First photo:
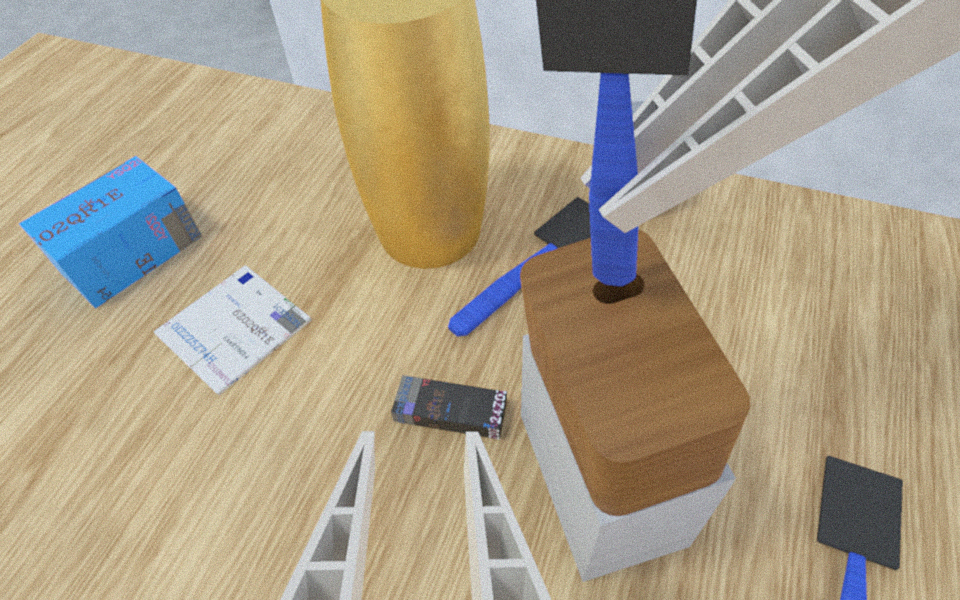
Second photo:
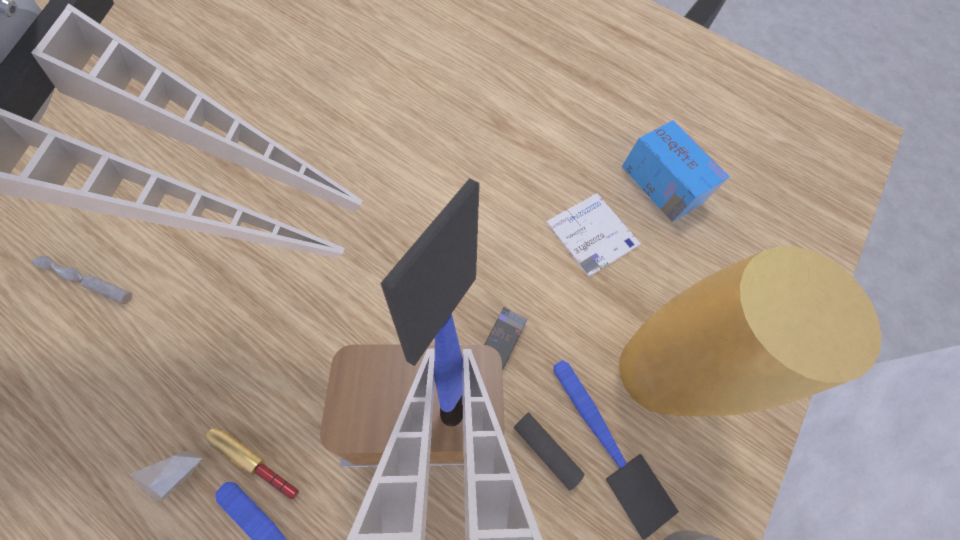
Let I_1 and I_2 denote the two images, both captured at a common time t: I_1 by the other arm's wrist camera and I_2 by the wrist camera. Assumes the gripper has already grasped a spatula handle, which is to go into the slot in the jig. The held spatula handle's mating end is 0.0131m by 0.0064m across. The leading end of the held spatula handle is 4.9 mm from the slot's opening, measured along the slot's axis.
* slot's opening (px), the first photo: (618, 287)
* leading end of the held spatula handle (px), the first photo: (614, 280)
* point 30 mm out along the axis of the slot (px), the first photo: (621, 223)
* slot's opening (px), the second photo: (451, 406)
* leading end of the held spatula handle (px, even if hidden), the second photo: (451, 399)
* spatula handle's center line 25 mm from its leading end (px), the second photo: (450, 381)
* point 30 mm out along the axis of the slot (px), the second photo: (452, 388)
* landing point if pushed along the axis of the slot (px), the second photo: (451, 402)
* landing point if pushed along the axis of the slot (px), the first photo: (613, 289)

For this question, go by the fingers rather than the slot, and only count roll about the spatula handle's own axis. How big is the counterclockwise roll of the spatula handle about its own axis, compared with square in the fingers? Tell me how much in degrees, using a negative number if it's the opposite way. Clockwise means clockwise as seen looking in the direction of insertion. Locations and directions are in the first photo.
-32

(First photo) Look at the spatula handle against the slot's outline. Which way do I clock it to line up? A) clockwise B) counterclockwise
B

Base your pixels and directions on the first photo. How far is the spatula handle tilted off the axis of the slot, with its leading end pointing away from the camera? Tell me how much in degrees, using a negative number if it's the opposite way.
3

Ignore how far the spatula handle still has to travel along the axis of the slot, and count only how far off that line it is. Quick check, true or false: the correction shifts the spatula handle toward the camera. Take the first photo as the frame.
False

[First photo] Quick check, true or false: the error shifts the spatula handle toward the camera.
True

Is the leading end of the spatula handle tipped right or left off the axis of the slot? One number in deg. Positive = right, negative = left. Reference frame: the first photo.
1

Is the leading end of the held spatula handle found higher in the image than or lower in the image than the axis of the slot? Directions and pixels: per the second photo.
higher

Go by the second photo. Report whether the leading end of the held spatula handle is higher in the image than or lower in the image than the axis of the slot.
higher
